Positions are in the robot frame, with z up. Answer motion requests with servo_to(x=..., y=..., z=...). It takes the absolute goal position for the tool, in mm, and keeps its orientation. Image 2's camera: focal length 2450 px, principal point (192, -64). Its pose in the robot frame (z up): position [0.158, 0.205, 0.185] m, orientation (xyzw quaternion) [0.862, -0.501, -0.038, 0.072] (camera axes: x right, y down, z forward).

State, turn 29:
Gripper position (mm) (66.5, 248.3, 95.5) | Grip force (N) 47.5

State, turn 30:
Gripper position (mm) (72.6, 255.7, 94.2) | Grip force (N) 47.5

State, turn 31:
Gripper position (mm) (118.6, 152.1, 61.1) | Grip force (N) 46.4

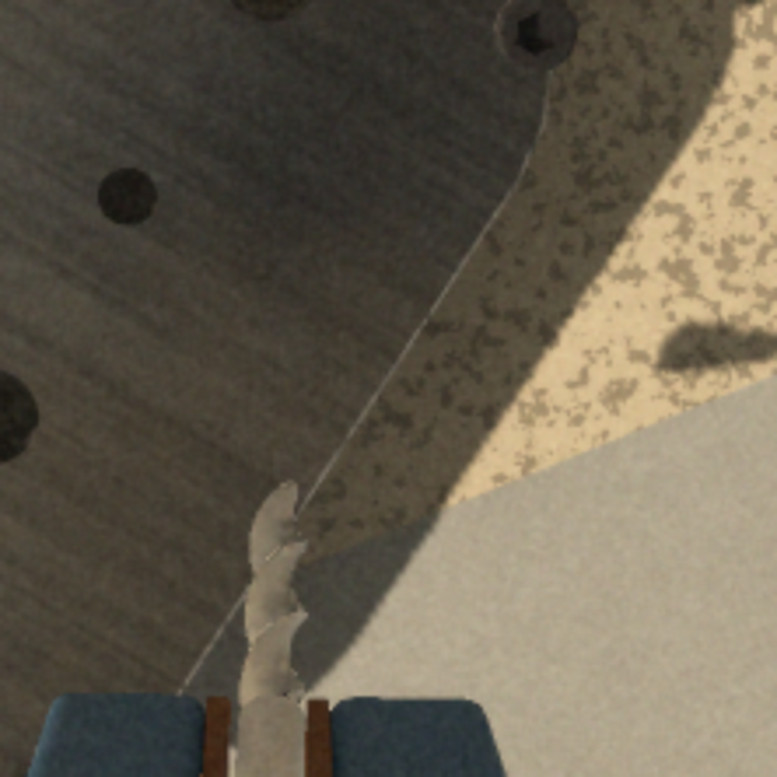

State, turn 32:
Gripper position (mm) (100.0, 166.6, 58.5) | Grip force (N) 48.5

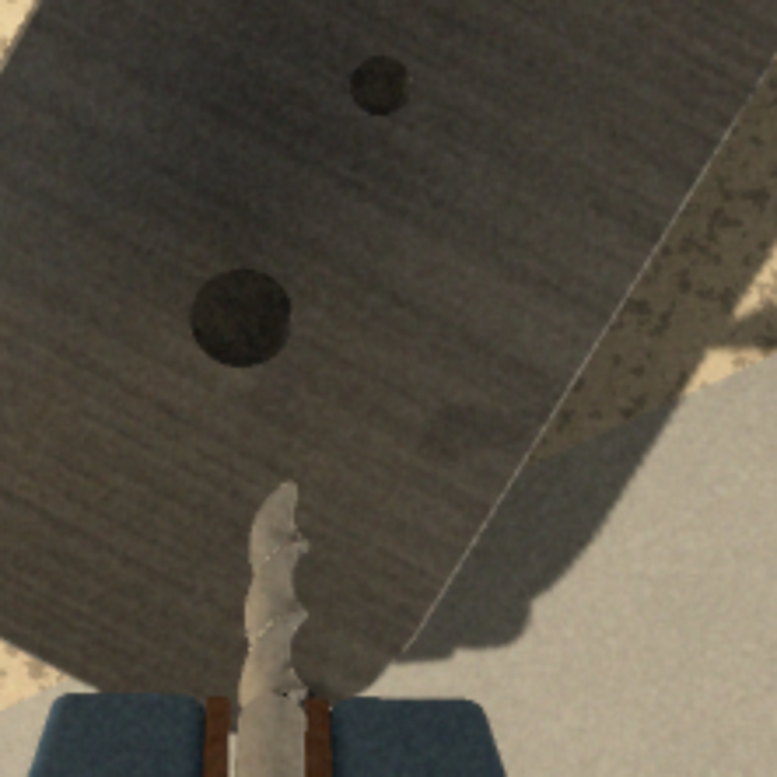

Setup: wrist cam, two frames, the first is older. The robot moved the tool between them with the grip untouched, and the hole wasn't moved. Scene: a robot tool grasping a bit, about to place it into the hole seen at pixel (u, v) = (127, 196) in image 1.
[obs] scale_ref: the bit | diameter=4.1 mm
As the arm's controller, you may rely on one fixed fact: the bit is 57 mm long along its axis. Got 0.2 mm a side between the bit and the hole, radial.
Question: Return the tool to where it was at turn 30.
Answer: servo_to(x=72.6, y=255.7, z=94.2)
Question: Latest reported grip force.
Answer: 48.5 N
